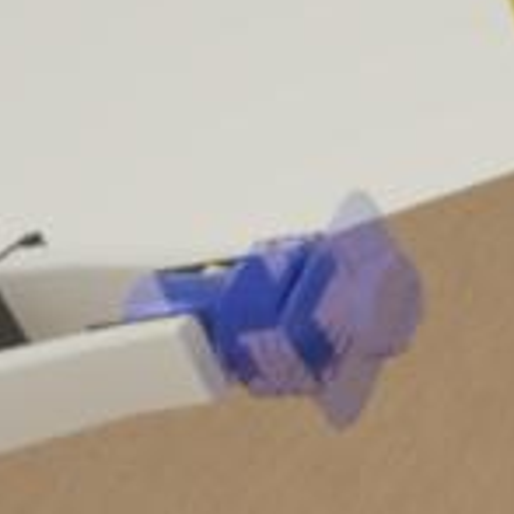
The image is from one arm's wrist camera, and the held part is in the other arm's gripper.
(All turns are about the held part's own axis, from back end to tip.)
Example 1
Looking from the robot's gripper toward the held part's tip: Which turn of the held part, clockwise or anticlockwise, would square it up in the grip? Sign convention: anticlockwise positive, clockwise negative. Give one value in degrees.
15
